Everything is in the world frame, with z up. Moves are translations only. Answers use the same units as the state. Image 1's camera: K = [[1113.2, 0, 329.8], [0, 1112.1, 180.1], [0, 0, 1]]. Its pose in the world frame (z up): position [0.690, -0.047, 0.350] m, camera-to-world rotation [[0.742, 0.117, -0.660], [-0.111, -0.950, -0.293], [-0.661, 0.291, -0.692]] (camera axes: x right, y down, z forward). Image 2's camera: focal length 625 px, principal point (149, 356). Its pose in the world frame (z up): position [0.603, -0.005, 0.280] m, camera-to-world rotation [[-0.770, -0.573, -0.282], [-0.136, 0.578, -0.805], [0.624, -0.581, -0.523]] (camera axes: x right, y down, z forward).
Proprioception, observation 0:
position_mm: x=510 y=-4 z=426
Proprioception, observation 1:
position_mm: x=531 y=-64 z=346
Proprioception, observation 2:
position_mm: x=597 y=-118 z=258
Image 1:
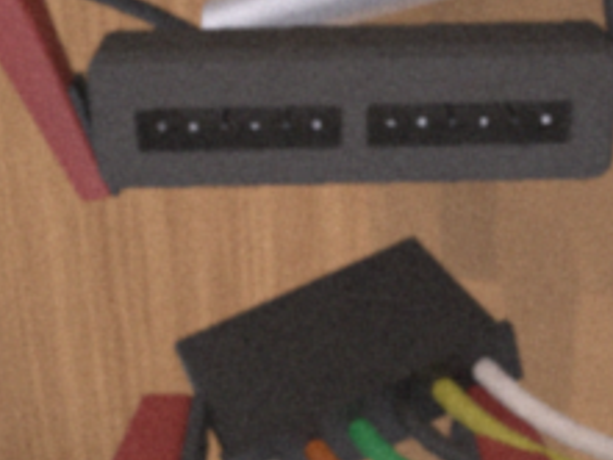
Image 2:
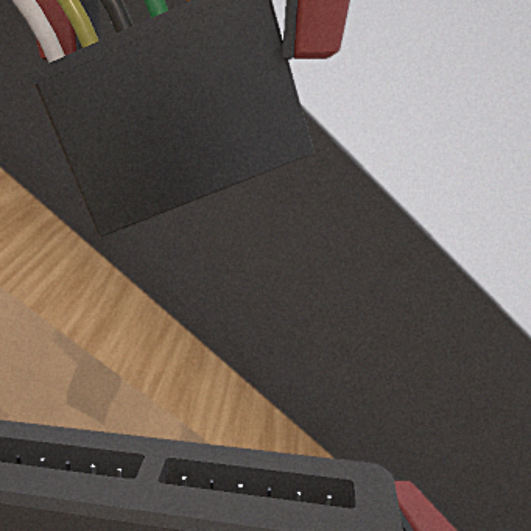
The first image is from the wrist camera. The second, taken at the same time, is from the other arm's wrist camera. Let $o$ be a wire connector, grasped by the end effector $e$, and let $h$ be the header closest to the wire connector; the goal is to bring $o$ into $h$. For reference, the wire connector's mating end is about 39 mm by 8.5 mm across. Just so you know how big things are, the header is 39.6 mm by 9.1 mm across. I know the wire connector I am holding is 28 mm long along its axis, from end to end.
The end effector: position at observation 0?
x=510 y=-4 z=426

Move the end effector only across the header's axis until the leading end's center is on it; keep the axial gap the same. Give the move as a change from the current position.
x=-9 y=6 z=9

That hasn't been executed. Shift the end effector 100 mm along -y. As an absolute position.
x=597 y=-218 z=258
